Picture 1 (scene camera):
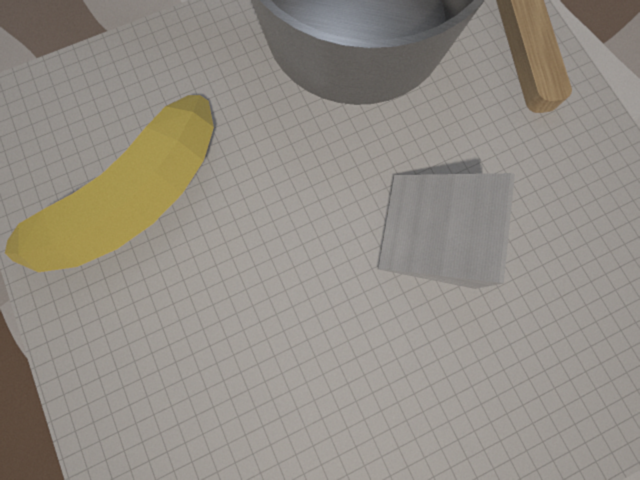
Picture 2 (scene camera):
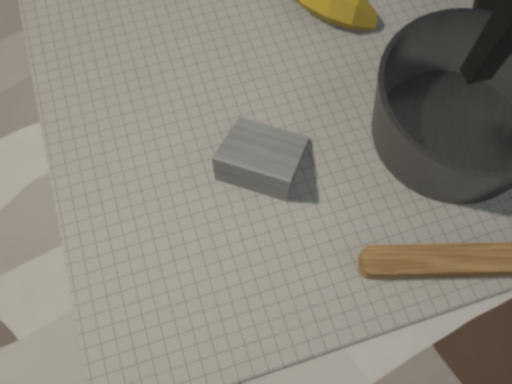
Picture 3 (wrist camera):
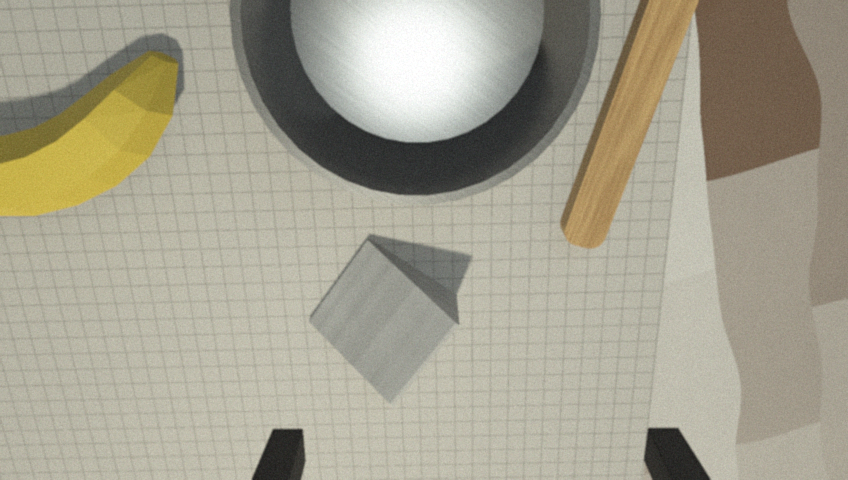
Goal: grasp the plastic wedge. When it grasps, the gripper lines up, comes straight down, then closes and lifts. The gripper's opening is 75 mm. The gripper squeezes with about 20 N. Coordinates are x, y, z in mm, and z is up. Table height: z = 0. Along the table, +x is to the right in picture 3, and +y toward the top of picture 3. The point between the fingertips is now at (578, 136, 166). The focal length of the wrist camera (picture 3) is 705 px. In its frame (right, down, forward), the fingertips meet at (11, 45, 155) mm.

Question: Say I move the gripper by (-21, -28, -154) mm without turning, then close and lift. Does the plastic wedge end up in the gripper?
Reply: No.

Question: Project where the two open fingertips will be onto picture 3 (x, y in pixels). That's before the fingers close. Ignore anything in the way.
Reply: (318, 273) and (489, 273)

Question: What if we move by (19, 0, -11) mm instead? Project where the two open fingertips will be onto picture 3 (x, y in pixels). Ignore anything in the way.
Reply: (391, 415) and (711, 414)

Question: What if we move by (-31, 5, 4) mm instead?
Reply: (155, 439) and (508, 438)
